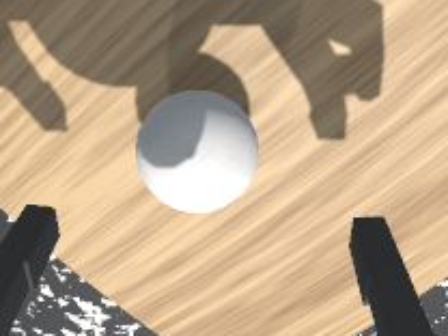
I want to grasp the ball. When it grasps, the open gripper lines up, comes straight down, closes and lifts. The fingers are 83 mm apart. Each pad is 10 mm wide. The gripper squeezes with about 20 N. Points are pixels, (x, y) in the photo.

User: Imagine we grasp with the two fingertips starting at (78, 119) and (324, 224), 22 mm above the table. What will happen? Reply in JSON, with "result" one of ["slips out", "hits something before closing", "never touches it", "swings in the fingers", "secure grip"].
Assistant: {"result": "secure grip"}
